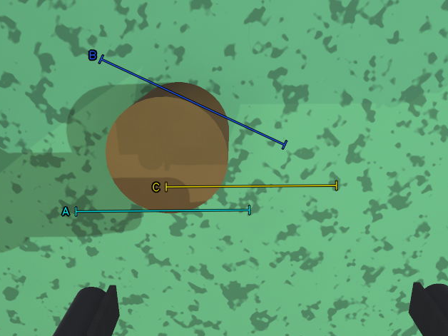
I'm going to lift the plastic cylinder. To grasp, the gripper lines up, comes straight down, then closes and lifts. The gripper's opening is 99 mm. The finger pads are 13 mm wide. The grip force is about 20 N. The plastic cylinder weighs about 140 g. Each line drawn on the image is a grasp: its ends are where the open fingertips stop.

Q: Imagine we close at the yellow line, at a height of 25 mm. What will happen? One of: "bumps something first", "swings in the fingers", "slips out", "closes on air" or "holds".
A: bumps something first
